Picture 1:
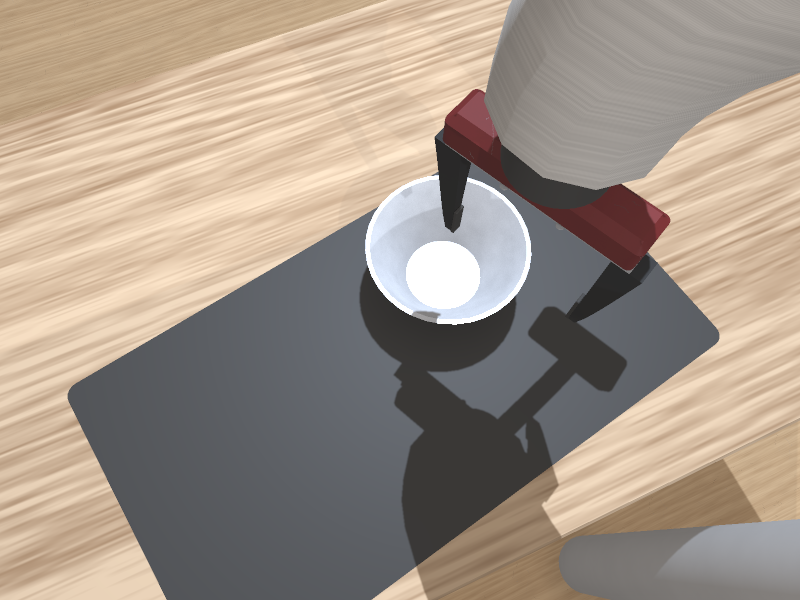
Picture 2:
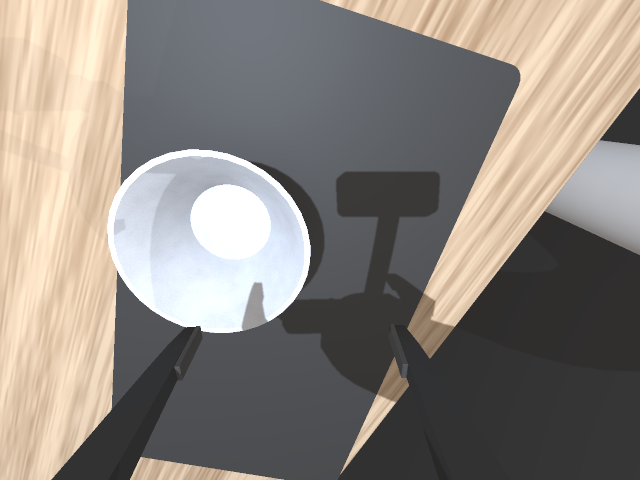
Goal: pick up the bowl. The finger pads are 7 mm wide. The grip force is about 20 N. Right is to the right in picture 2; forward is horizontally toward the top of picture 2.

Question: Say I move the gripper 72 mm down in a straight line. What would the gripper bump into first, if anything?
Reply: Nothing
